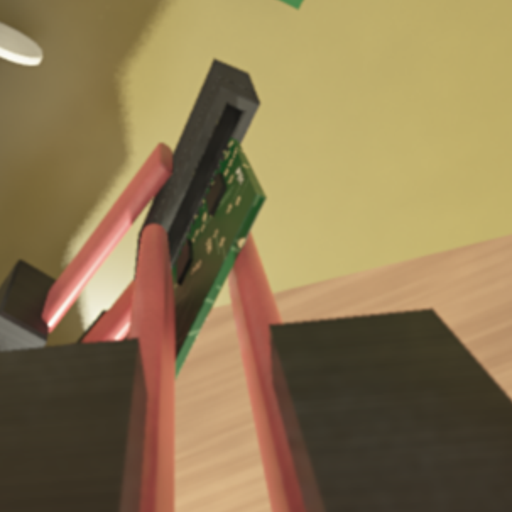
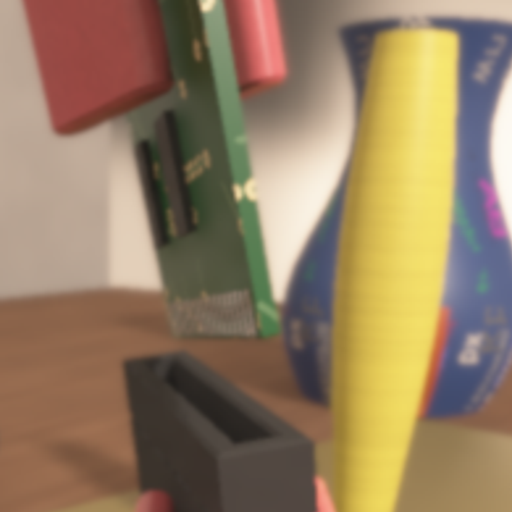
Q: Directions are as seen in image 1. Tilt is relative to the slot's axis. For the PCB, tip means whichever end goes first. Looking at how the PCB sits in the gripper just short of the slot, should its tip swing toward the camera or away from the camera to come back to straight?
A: Its tip should swing 9° toward the camera.

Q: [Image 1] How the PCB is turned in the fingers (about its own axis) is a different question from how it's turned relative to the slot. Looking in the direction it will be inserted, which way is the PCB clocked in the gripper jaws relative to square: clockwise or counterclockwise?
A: Clockwise

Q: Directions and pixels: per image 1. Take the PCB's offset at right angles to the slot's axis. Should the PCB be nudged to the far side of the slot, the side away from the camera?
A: No

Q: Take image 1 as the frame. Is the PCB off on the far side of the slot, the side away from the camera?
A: Yes
